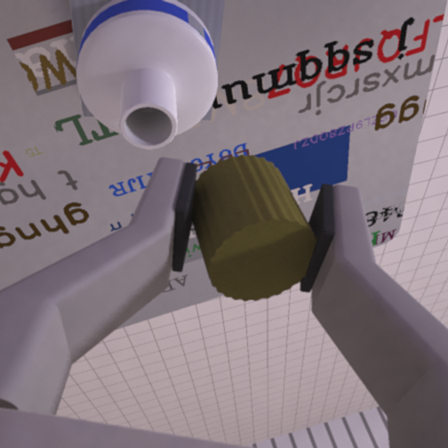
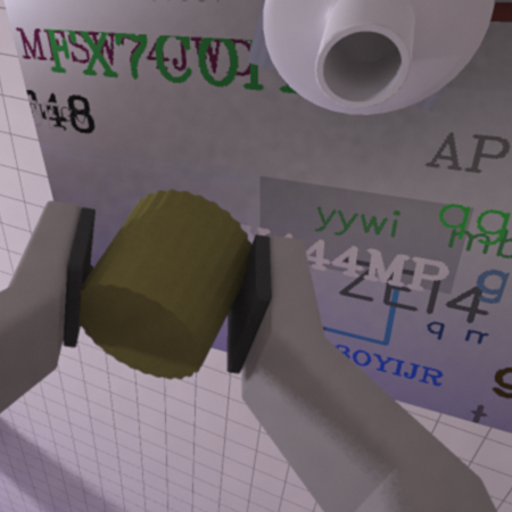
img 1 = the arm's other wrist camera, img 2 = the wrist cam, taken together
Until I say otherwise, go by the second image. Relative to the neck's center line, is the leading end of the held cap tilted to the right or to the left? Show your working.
Leading end at x=190, y=240
20 mm back along its center line: x=142, y=322
If it were straight, that would be at x=159, y=319
The difference has a component of 16.0 px to the left
At about 6.08 px/mm, that's 16.0 / 6.08 = 2.6 mm
Its rear end leans asin(2.6 / 20) = 7° that way, so its leading end points to the right
Final answer: right
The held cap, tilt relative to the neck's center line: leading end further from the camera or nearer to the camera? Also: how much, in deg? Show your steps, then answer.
If it were straight, the held cap would be seen about 43° from end-on
It's seen about 51° from end-on
Its rear end leans 51 - 43 = 8° further from the camera, so its leading end points nearer to the camera
Final answer: nearer, 8 degrees
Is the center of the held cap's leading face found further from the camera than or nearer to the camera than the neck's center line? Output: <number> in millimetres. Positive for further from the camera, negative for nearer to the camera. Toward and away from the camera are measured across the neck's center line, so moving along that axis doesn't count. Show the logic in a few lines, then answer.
The second image: leading end at x=190, y=240, neck at x=361, y=67
The first image: leading end at x=236, y=196, neck at x=148, y=127
Let g be the gap along the axis, d the offset away from the second image's camera, and s the offset to the right in the second image
s ≈ -21.3 mm
In the second image it looks 31.0 mm out along the axis: 0.44 g + 0.89 d + 0.15 s = 31.0
In the first image it looks 15.7 mm out along the axis: 0.6 g - 0.8 d + 0.03 s = 15.7
Solving: g = 47.3 mm, d = 15.0 mm
Final answer: 15.0
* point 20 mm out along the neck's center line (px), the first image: x=148, y=169
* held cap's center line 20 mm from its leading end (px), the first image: x=260, y=254
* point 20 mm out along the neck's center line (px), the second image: x=351, y=118
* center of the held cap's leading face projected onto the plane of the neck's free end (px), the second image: x=243, y=108
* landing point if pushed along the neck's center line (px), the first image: x=218, y=85
